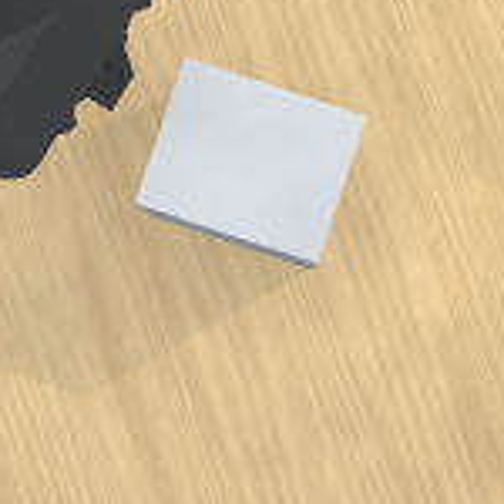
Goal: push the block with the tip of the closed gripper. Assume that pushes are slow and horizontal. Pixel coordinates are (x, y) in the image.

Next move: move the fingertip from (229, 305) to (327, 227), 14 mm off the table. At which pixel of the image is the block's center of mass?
(251, 169)

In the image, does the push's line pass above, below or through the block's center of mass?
Below it

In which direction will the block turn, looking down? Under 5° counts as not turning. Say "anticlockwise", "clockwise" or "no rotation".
anticlockwise
